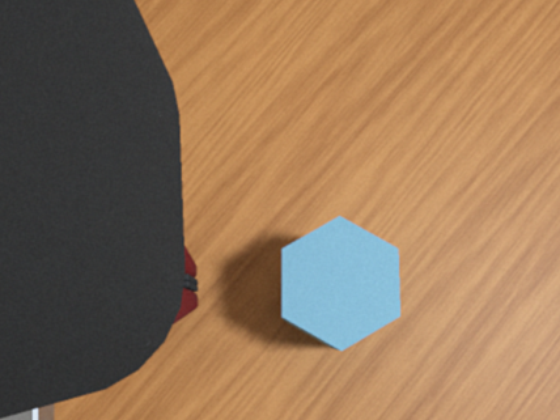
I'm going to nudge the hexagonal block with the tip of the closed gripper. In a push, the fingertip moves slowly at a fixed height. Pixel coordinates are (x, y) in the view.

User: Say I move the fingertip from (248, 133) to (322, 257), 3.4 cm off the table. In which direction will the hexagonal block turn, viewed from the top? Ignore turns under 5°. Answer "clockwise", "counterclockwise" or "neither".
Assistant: neither
